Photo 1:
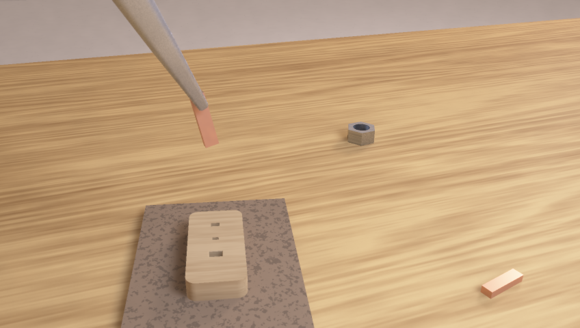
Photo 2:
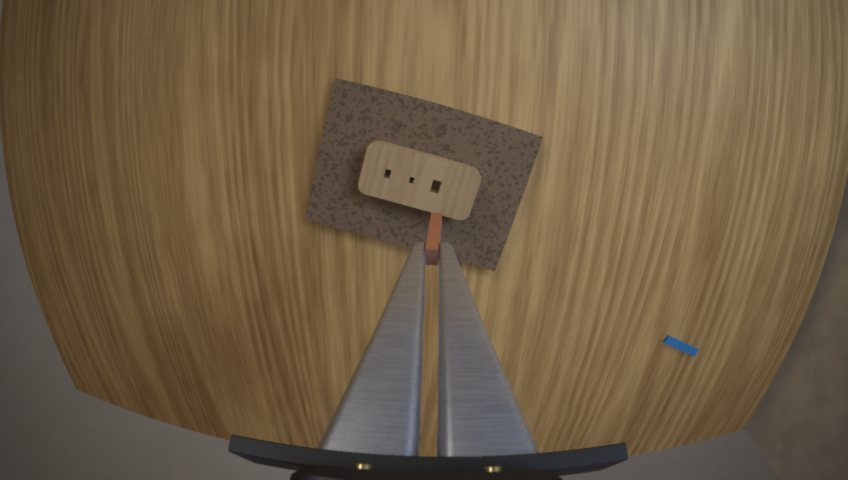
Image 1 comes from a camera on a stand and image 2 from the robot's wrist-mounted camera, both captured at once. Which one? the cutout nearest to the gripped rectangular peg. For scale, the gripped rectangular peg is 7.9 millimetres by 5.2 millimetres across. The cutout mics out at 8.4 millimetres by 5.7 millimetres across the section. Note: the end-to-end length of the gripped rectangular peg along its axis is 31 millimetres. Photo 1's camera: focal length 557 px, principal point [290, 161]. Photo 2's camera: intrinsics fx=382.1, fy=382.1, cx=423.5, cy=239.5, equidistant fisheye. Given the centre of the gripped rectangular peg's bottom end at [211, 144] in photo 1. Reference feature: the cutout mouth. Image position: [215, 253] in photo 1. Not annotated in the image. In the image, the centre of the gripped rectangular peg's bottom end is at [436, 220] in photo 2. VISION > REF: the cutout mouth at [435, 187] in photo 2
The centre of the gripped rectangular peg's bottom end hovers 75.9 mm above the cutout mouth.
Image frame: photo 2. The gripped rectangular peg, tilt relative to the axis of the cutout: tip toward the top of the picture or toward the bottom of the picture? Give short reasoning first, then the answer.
Tip at [436, 220]
30 mm back along its center line: [431, 255]
If it were straight, that would be at [436, 242]
The difference has a component of 13.8 px toward the bottom of the picture
At about 2.25 px/mm, that's 13.8 / 2.25 = 6.1 mm
Its back end leans asin(6.1 / 30) = 12° that way, so its tip points toward the top of the picture
Answer: up
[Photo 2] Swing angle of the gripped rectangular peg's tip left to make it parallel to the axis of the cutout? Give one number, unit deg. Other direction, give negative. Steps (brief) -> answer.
Tip at [436, 220]
30 mm back along its center line: [431, 255]
If it were straight, that would be at [436, 242]
The difference has a component of 5.0 px left
At about 2.43 px/mm, that's 5.0 / 2.43 = 2.1 mm
Its back end leans asin(2.1 / 30) = 4° that way, so its tip points right
Answer: 4
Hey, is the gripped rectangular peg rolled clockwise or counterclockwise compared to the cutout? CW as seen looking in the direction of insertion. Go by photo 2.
counterclockwise
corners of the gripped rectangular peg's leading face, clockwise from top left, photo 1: [203, 145], [216, 140], [219, 143], [206, 148]
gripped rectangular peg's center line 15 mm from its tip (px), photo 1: [204, 120]
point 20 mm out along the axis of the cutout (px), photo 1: [214, 226]
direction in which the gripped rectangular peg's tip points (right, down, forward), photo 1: [0.20, 0.87, 0.45]
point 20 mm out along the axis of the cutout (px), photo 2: [435, 194]
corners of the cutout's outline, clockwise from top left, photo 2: [433, 180], [441, 182], [438, 193], [429, 191]
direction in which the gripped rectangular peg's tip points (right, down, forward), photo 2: [0.09, -0.54, 0.84]
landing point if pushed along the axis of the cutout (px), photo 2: [436, 185]
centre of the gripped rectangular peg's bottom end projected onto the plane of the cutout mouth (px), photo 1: [217, 253]
